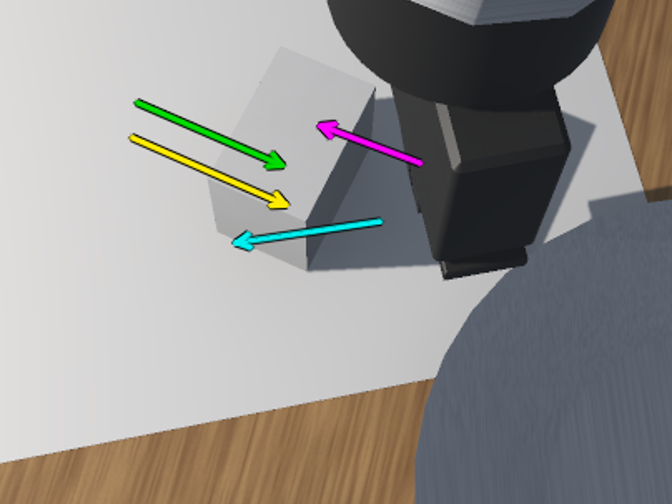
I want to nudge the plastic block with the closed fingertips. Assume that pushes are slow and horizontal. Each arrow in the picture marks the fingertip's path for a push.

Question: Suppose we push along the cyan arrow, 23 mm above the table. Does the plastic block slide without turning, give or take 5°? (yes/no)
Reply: no

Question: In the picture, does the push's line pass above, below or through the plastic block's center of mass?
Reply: Below it

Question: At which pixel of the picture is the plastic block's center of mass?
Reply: [293, 161]

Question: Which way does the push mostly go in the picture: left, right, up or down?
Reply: left
